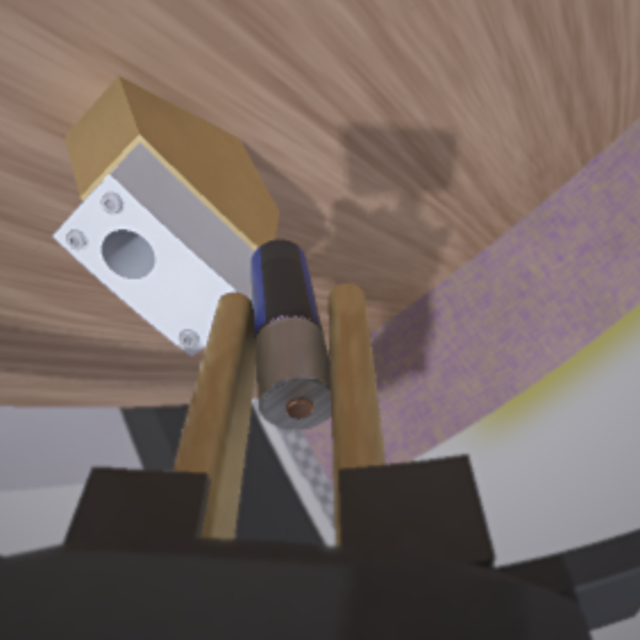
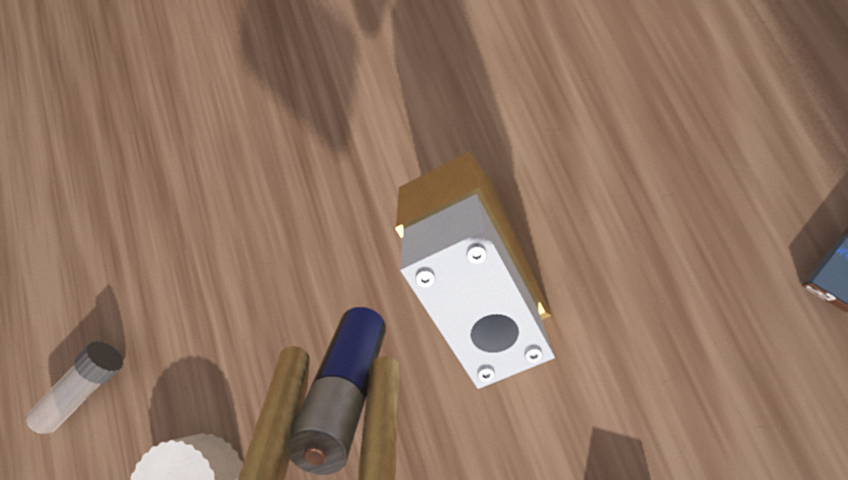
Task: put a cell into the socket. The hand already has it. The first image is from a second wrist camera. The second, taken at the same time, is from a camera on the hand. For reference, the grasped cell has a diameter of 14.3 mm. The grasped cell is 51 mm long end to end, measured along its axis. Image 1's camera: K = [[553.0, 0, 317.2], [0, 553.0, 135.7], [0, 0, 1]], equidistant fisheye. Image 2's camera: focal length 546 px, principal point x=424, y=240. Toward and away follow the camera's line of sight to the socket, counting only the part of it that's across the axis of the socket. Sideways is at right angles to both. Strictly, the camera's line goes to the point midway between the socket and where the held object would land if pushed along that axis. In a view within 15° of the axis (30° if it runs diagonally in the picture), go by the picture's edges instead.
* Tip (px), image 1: x=278, y=263
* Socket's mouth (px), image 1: x=127, y=255
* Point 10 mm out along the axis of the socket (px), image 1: x=116, y=273
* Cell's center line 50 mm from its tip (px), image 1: x=299, y=406
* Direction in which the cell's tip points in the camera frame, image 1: [-0.13, -0.31, 0.94]
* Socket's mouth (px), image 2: x=494, y=333
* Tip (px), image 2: x=363, y=325
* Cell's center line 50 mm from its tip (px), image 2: x=315, y=453
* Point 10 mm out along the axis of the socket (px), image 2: x=498, y=354
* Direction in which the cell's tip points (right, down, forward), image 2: [0.11, -0.43, 0.90]
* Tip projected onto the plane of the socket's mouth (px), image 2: x=364, y=314
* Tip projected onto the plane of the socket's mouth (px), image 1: x=280, y=251
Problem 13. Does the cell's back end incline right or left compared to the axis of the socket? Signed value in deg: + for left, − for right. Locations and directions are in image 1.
-7
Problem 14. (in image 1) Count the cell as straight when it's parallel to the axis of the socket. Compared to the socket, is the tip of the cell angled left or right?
Left.
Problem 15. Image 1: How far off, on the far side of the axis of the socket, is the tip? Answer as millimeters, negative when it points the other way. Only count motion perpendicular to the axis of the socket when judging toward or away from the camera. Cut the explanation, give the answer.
-19
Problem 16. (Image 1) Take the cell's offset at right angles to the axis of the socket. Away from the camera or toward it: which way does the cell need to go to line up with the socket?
away
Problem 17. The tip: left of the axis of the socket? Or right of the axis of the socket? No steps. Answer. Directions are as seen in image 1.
Right
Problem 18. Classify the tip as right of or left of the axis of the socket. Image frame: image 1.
Right
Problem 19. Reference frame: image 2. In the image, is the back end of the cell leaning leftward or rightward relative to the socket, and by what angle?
Leftward, 7°
